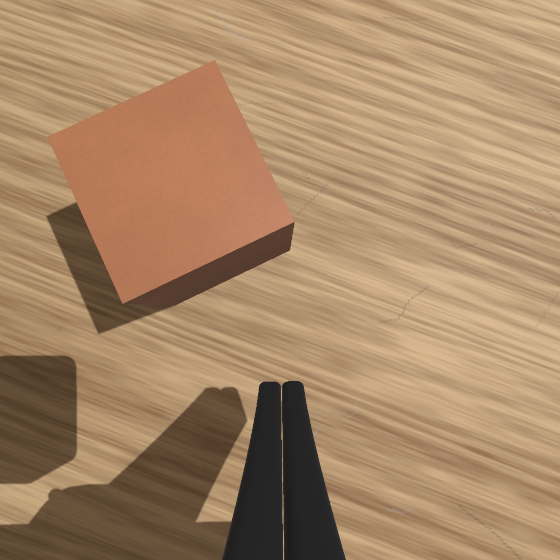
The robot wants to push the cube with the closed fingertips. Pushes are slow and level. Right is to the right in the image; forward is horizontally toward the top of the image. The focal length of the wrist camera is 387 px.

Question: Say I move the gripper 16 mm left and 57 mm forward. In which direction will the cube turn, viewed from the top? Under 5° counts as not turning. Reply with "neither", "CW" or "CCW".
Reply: CCW

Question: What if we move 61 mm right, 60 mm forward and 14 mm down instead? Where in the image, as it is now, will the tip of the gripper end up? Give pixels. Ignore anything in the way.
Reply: (468, 204)

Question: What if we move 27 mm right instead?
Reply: (379, 403)

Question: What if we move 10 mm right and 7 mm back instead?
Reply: (318, 428)
